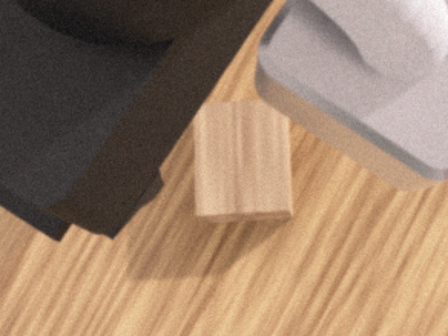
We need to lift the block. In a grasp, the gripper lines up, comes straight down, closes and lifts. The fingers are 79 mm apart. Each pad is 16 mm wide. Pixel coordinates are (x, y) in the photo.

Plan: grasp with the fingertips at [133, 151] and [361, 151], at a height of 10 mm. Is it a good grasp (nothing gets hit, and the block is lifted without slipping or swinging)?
Yes
